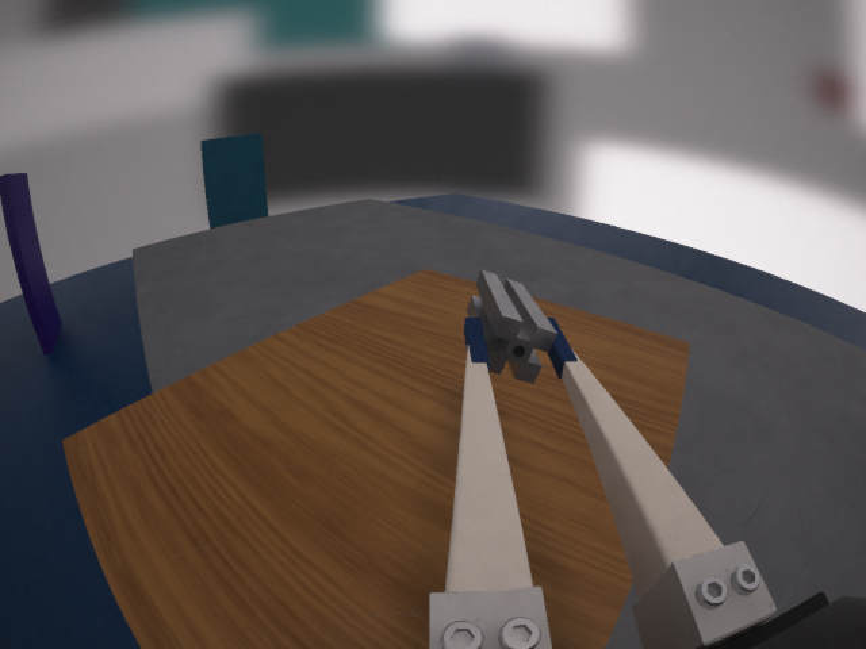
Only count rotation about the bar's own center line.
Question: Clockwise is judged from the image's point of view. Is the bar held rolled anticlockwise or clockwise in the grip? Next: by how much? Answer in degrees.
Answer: Clockwise, 18°
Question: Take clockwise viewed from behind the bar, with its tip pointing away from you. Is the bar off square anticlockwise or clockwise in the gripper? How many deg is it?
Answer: Clockwise, 18°
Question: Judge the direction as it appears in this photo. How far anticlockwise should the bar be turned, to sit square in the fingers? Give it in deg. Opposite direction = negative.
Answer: +18
